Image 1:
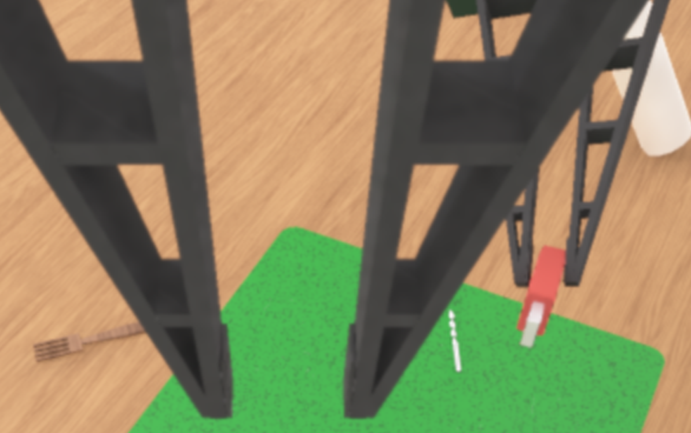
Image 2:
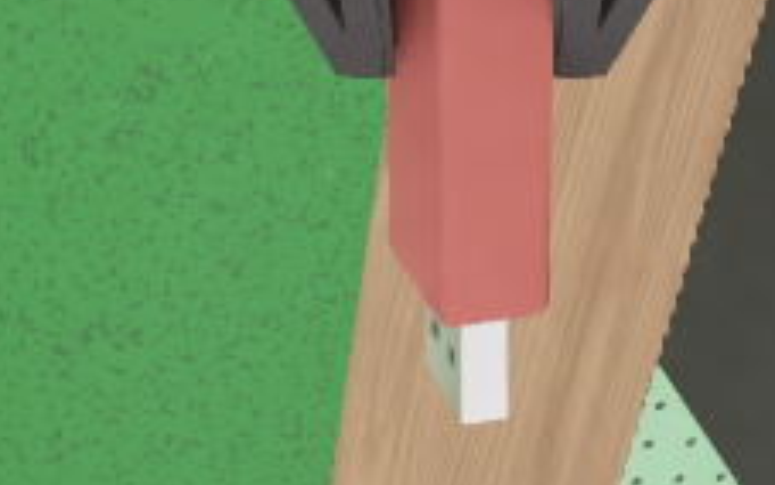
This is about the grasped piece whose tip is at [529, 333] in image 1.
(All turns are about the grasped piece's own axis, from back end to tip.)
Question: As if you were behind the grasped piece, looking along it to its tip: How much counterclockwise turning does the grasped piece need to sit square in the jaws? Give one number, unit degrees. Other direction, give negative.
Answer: -18
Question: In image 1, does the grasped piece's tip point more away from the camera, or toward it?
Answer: toward
